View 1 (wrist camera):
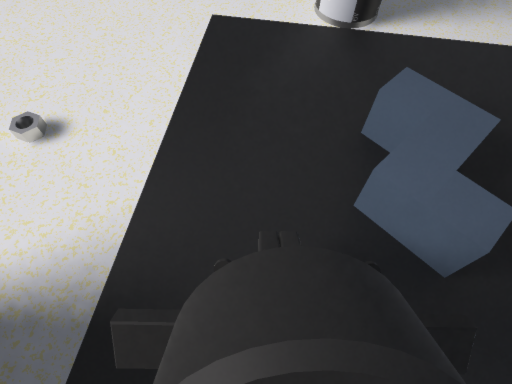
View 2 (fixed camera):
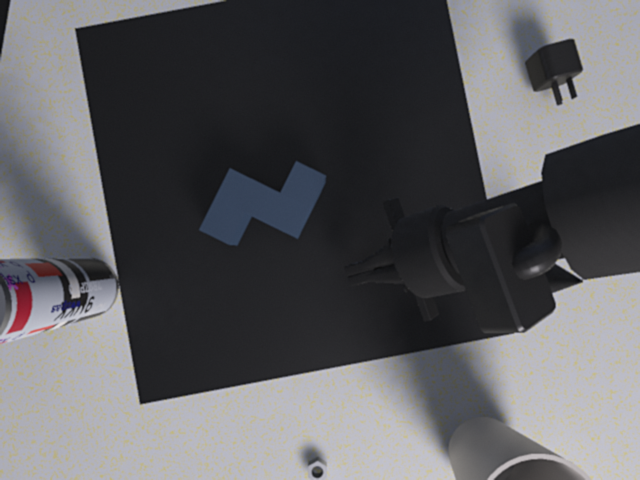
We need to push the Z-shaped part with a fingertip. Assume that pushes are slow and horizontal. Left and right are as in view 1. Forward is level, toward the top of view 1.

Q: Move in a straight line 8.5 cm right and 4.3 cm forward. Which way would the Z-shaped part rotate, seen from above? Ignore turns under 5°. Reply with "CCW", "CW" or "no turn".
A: CCW

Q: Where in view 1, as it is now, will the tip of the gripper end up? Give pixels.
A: (445, 163)
